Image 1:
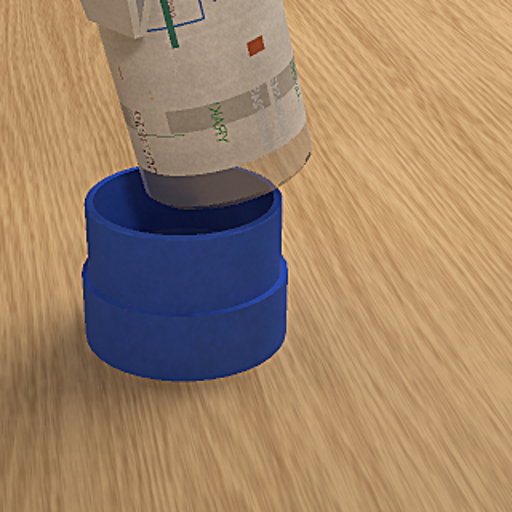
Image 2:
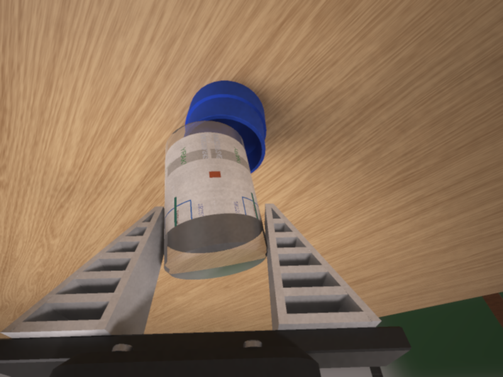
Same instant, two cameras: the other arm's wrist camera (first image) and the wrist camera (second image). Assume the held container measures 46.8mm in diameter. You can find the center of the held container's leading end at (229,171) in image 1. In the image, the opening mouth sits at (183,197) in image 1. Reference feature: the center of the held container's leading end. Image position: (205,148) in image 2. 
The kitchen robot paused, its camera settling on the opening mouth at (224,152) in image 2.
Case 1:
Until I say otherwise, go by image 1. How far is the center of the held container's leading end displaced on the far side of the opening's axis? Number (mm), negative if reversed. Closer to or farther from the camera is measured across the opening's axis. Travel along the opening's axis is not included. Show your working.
Image 1: leading end at (229,171), opening at (183,197)
Image 2: leading end at (205,148), opening at (224,152)
Let g be the gap along the axis, d the offset away from image 1's camera, and s the offset to the right in image 1
s ≈ 12.6 mm
In image 1 it looks 6.6 mm out along the axis: 0.92 g + 0.39 d - 0.01 s = 6.6
In image 2 it looks -11.6 mm across the axis (right is positive): -0.67 d - 0.75 s = -11.6
Solving: g = 6.0 mm, d = 3.2 mm
Answer: 3.2
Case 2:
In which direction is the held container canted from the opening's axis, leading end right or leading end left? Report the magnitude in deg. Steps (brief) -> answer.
Leading end at (229,171)
30 mm back along its center line: (203,66)
If it were straight, that would be at (229,61)
The difference has a component of 26.5 px left
At about 3.86 px/mm, that's 26.5 / 3.86 = 6.9 mm
Its back end leans asin(6.9 / 30) = 13° that way, so its leading end points right
Answer: 13° right
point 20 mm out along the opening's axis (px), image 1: (182,126)
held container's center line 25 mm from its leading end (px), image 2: (209,181)
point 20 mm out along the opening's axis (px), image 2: (222,173)
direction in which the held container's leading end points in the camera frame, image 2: [-0.19, -0.83, 0.53]
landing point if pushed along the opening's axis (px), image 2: (206,142)
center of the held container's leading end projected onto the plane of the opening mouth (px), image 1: (229,192)
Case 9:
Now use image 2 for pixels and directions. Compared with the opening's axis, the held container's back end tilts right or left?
right
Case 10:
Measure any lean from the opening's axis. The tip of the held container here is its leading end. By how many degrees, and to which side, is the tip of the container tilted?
11° to the left
